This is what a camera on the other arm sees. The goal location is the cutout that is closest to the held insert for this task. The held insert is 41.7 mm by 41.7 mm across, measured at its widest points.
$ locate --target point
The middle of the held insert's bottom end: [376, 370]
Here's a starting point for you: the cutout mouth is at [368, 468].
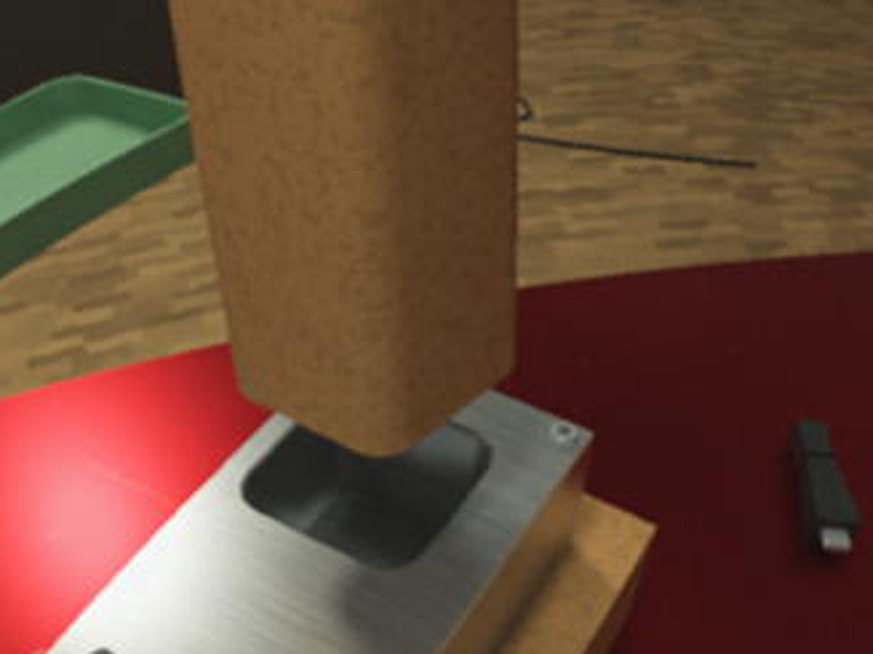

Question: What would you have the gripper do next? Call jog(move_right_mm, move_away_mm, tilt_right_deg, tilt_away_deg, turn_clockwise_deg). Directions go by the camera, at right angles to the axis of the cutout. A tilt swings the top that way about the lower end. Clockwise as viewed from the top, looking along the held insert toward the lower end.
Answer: jog(-2.6, 4.3, 2, -7, -8)
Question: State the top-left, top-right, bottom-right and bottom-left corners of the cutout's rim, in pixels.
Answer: [341, 378], [504, 445], [400, 579], [227, 494]
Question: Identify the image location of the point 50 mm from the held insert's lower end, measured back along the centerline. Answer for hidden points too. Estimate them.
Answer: [355, 122]
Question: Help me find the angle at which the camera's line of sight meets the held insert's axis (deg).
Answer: 56.7°
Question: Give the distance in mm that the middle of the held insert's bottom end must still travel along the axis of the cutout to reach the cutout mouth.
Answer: 31.7 mm
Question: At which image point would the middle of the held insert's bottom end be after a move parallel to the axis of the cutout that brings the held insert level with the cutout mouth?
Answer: [380, 482]
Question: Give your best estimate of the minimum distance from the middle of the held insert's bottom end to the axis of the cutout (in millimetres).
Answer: 5.0 mm
